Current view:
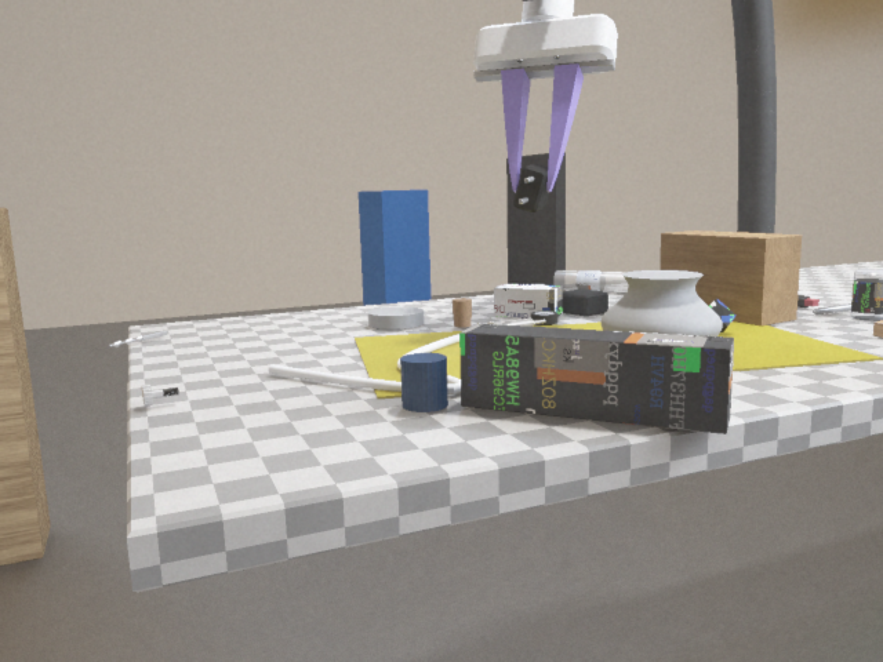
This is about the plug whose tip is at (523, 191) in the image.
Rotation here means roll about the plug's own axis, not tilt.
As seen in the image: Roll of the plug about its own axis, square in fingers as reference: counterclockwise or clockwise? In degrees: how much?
clockwise, 18°

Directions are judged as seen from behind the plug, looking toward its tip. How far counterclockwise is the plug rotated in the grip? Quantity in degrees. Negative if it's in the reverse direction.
18

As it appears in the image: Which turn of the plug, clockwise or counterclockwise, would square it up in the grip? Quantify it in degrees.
counterclockwise, 18°
